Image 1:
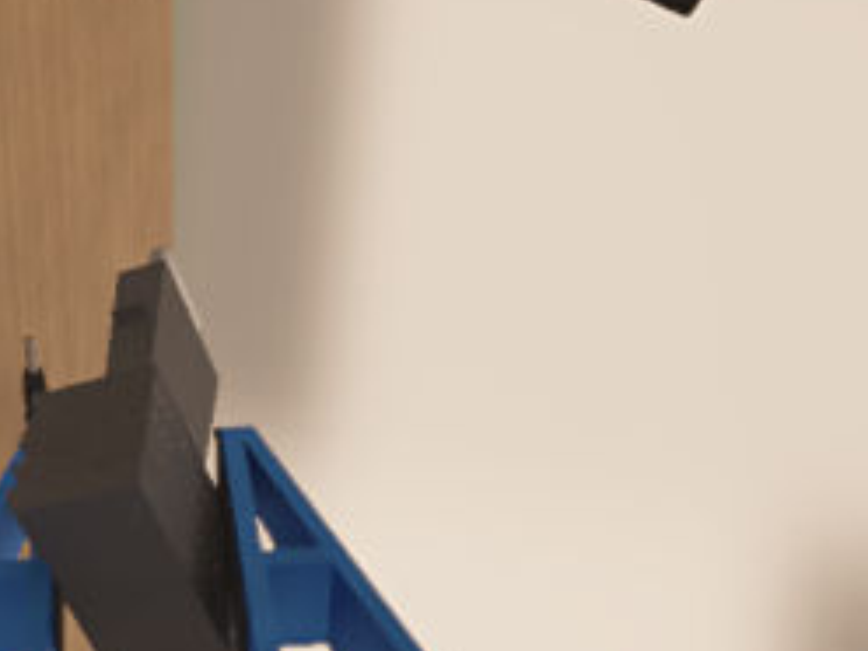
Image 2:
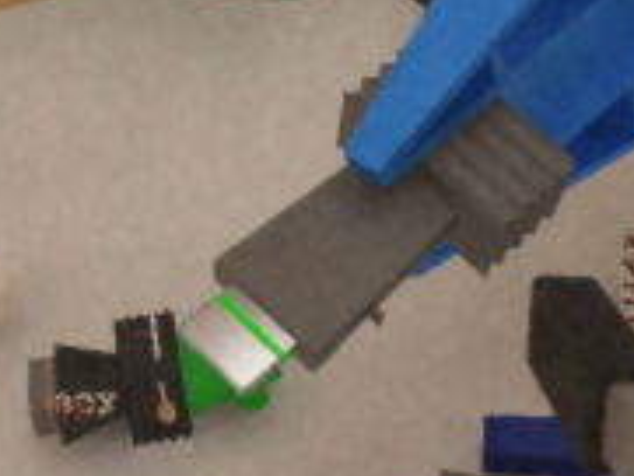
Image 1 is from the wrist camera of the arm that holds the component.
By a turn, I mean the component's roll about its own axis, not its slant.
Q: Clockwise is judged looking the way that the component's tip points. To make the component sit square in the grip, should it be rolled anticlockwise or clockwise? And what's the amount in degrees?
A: 19° clockwise
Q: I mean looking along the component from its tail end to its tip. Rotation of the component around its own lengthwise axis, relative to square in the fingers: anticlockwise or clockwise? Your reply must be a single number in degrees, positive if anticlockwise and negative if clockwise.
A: 19
